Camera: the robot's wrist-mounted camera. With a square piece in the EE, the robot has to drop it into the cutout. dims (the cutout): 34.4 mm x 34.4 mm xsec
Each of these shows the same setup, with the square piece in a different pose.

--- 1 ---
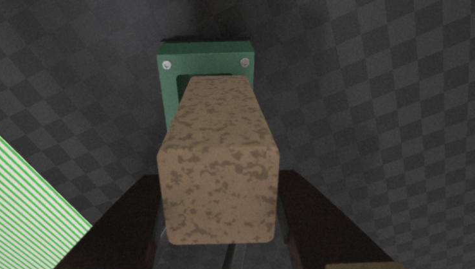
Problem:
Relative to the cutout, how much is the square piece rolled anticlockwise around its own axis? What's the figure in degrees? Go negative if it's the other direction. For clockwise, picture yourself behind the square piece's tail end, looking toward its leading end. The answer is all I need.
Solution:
0
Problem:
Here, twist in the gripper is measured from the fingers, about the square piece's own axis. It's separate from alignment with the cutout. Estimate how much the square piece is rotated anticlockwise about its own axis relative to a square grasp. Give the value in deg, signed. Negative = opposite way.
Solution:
0
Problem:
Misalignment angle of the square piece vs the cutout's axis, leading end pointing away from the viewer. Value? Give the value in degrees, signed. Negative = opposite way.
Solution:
8
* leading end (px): [219, 104]
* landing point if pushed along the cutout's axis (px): [219, 101]

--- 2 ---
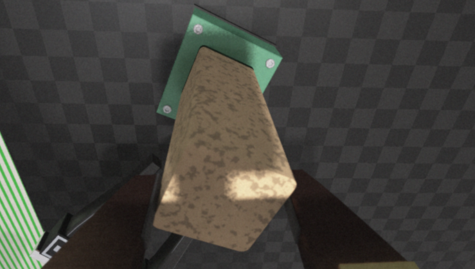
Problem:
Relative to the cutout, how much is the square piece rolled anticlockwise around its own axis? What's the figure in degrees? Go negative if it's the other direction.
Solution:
0
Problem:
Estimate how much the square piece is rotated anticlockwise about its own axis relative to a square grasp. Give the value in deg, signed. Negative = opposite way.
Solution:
-26
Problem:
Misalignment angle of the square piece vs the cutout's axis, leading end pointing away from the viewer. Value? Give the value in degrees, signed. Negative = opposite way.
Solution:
0
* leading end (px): [216, 85]
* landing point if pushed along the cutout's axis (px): [216, 82]

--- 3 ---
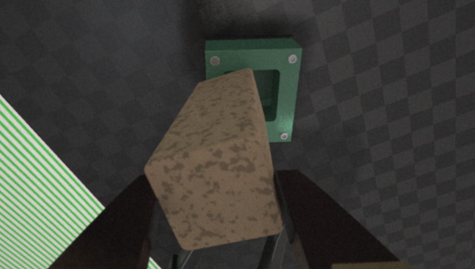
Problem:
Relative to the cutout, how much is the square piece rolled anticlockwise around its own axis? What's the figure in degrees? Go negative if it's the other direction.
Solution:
16
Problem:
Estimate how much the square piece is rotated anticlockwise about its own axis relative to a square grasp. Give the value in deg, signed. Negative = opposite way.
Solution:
16
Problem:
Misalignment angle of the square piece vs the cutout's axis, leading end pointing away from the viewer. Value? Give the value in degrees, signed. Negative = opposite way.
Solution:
8
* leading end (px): [231, 102]
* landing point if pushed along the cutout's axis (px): [230, 98]

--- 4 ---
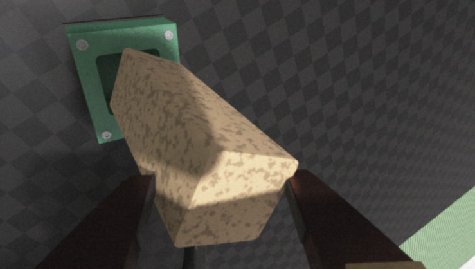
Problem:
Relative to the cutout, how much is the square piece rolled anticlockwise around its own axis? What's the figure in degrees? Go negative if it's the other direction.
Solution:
-25
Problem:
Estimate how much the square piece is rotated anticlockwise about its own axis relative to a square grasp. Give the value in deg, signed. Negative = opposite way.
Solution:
-26
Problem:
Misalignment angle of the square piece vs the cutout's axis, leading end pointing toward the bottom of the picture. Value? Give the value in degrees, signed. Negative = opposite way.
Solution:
-3
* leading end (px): [147, 86]
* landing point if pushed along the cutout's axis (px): [143, 81]

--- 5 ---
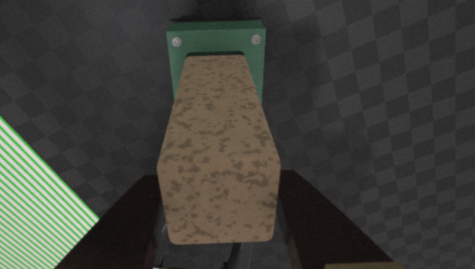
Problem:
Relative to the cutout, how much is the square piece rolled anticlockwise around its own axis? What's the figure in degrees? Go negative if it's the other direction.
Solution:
0
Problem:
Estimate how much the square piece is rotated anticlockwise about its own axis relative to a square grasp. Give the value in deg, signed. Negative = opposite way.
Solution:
0
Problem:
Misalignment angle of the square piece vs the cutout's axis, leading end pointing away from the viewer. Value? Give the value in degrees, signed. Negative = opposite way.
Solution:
0
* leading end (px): [216, 85]
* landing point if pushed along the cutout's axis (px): [216, 80]

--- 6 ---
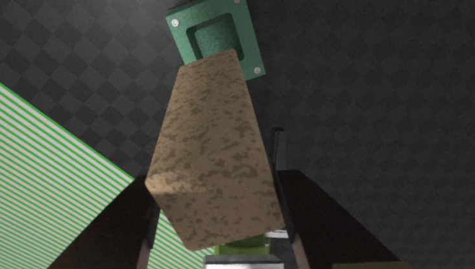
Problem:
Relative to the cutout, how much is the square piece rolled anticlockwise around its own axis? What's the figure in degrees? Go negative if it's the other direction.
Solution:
0
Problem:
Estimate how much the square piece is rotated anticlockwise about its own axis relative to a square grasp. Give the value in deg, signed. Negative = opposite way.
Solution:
18
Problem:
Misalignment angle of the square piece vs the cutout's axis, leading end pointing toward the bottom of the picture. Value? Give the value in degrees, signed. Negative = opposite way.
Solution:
0
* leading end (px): [215, 85]
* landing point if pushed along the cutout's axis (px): [215, 58]

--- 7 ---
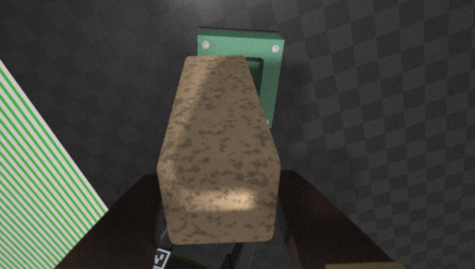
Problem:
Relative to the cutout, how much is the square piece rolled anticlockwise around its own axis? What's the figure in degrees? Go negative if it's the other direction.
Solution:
4
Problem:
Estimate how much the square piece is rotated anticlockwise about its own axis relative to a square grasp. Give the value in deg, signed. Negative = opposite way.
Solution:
0
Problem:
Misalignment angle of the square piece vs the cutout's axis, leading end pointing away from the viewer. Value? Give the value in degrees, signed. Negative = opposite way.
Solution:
-3
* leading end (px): [216, 85]
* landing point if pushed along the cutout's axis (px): [216, 72]

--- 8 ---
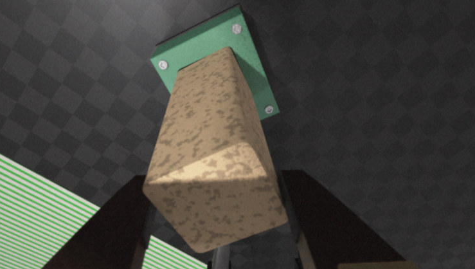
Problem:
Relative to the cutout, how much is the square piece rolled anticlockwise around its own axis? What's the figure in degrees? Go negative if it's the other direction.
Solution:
2
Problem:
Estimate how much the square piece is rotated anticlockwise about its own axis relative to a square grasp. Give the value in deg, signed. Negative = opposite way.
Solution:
25
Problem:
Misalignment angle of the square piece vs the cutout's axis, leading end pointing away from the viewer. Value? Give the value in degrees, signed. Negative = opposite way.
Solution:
0
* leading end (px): [215, 85]
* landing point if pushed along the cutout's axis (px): [215, 85]
